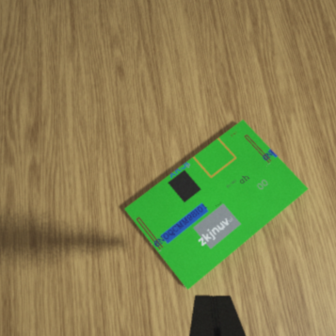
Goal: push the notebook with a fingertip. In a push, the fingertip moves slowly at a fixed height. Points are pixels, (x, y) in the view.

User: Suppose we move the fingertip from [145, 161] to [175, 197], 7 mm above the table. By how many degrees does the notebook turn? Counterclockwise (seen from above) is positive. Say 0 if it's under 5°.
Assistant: 14
